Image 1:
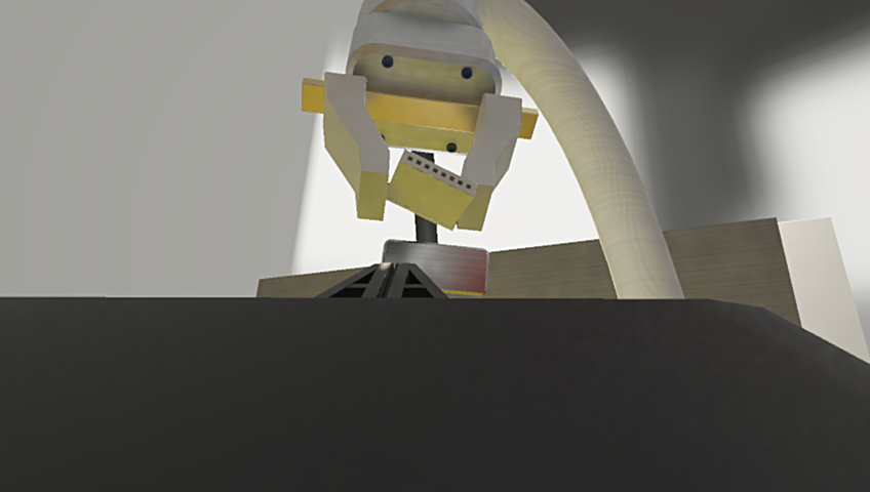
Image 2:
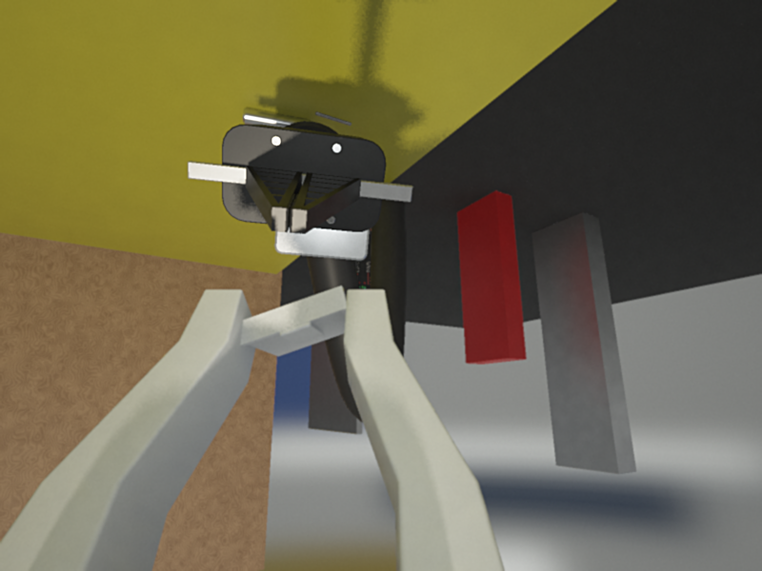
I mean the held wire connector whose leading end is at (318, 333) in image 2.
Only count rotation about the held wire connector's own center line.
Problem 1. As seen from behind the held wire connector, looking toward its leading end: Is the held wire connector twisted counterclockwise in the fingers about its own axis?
yes
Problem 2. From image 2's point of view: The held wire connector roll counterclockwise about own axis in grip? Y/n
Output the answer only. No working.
yes
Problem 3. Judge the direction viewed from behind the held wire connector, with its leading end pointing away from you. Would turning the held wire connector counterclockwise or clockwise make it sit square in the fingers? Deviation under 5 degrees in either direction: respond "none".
clockwise
